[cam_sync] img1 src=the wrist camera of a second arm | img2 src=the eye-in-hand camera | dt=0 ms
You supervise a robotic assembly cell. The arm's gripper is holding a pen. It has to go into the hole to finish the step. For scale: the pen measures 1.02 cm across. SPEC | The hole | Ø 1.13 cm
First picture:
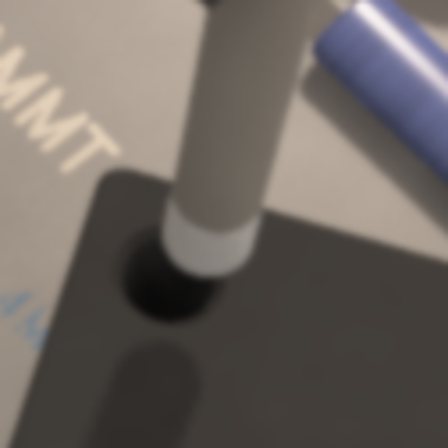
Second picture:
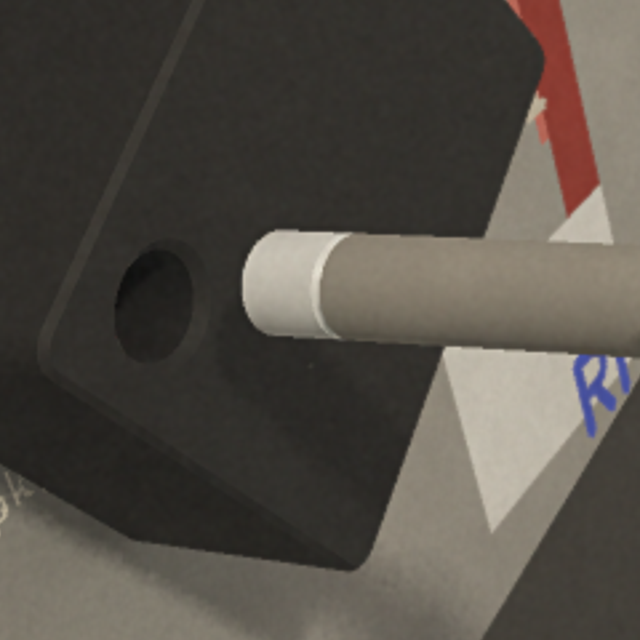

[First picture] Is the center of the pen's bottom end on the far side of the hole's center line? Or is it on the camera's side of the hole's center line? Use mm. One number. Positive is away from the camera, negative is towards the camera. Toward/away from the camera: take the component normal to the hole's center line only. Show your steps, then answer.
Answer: The first picture: leading end at [207, 240], hole at [168, 276]
The second picture: leading end at [270, 282], hole at [164, 307]
Let g be the gap along the axis, d the offset away from the first picture's camera, and s the offset to the right in the first picture
s ≈ 3.6 mm
In the first picture it looks 4.7 mm out along the axis: 0.44 g + 0.9 d - 0.01 s = 4.7
In the second picture it looks 9.3 mm out along the axis: 0.77 g - 0.62 d + 0.17 s = 9.3
Solving: g = 11.1 mm, d = -0.2 mm
Answer: -0.2
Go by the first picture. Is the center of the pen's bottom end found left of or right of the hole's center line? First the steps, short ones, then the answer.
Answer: Leading end at [207, 240], hole at [168, 276]
Gap along the axis ≈ 11.1 mm
Pushed straight in, it lands at [198, 283]
Its miss has a component of 30.1 px right
Scale that way ≈ 8.37 px/mm
Offset = 30.1 / 8.37 = 3.6 mm
Answer: Right
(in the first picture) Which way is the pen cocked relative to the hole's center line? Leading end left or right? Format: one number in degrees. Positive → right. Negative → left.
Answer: -1
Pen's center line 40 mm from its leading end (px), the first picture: [257, 25]
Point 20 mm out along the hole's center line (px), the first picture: [182, 195]
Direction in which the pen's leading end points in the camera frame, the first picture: [-0.06, 0.29, 0.96]
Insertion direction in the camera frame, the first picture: [-0.03, 0.23, 0.97]
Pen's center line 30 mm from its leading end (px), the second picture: [531, 296]
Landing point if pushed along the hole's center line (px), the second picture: [177, 273]
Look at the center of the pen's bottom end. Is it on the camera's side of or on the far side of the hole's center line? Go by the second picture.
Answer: Far side
